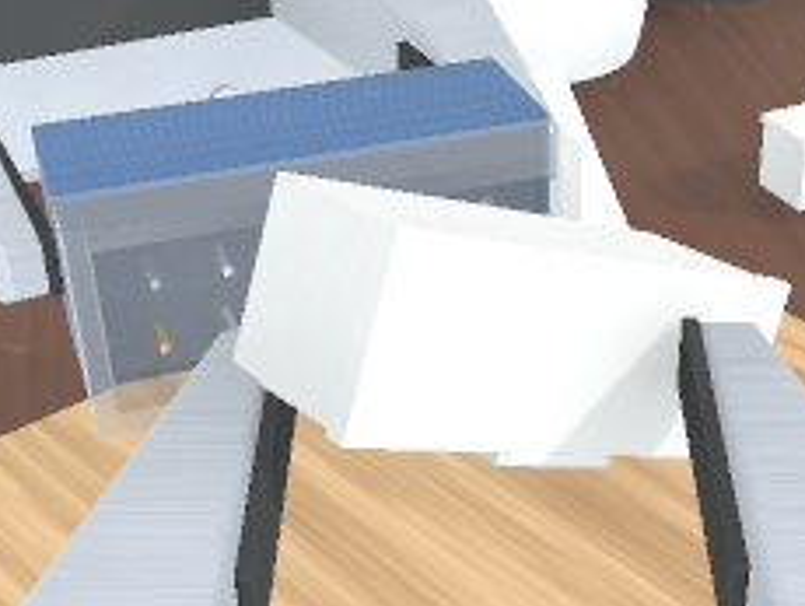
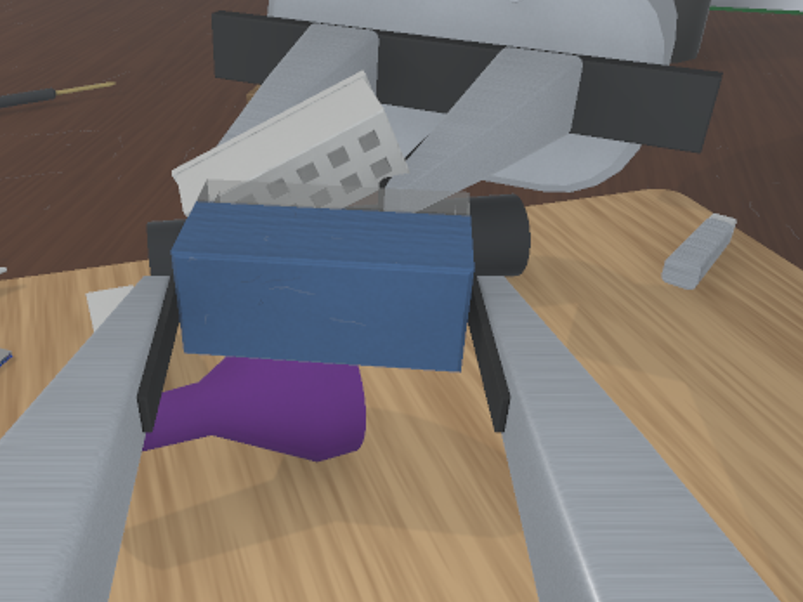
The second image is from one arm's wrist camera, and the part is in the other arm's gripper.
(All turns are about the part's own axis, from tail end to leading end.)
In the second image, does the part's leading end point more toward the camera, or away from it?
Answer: toward
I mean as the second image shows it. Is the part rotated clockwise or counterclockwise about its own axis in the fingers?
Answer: counterclockwise
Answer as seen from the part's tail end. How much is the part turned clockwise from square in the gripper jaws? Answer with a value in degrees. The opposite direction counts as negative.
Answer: 21
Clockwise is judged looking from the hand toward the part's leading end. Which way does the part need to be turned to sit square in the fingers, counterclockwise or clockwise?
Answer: counterclockwise
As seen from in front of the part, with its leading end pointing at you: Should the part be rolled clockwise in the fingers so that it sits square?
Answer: yes
